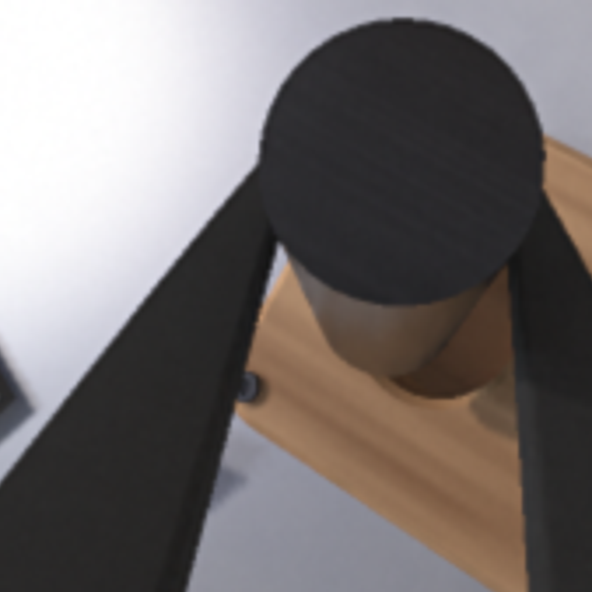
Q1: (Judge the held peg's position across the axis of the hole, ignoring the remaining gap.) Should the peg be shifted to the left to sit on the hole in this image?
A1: No

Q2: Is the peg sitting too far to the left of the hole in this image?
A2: Yes

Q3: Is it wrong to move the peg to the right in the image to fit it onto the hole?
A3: No

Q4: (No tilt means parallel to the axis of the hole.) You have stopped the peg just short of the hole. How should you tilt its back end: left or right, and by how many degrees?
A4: Left, 16°

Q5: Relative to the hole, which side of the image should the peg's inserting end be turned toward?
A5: Right
